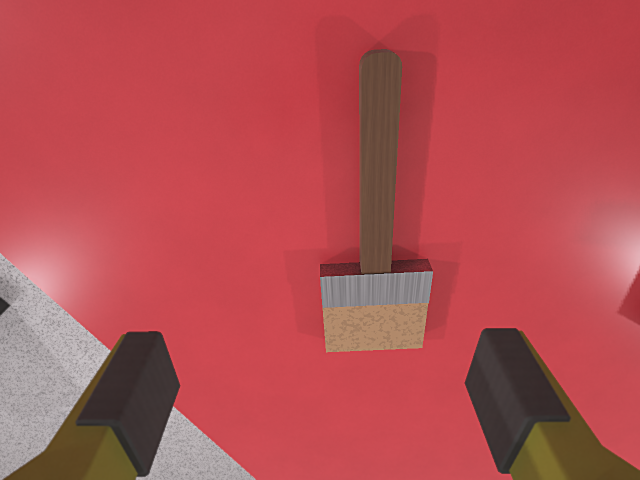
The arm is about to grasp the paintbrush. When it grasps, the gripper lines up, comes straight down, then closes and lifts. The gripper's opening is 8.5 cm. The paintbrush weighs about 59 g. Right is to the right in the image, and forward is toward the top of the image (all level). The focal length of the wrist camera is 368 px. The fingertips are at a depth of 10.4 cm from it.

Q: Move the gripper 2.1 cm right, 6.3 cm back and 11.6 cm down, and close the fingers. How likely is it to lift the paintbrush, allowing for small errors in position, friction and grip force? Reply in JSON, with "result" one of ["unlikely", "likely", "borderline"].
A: {"result": "unlikely"}

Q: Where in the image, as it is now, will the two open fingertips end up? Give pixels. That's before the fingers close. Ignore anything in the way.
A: (286, 275) and (419, 274)
